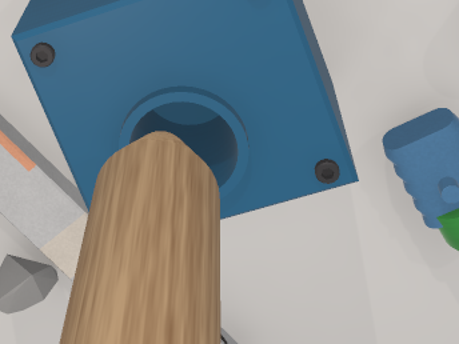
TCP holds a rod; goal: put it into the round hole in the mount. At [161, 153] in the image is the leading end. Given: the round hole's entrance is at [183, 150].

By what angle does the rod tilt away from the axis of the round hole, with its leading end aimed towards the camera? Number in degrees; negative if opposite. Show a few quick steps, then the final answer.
Leading end at [161, 153]
30 mm back along its center line: [149, 260]
If it were straight, that would be at [149, 260]
The difference has a component of 0.0 px farther from the camera
At about 5.37 px/mm, that's 0.0 / 5.37 = 0.0 mm
Its back end leans asin(0.0 / 30) = 0° that way
So: 0
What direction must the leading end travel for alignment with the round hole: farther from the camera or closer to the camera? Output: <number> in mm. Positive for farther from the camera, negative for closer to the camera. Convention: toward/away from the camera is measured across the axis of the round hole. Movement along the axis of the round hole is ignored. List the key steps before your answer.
Leading end at [161, 153], round hole at [183, 150]
Gap along the axis ≈ 14.2 mm
Pushed straight in, it lands at [165, 115]
Its miss has a component of 33.3 px closer to the camera
Scale that way ≈ 4.26 px/mm
Offset = 33.3 / 4.26 = 7.8 mm
So: +7.8
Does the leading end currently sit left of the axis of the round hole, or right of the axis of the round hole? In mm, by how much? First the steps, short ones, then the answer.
Leading end at [161, 153], round hole at [183, 150]
Gap along the axis ≈ 14.2 mm
Pushed straight in, it lands at [165, 115]
Its miss has a component of 20.6 px left
Scale that way ≈ 4.78 px/mm
Offset = 20.6 / 4.78 = 4.3 mm
So: left, 4.3 mm
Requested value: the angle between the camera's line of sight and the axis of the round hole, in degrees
32°
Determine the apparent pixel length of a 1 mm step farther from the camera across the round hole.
4.2
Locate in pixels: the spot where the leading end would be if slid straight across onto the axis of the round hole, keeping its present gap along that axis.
[180, 191]
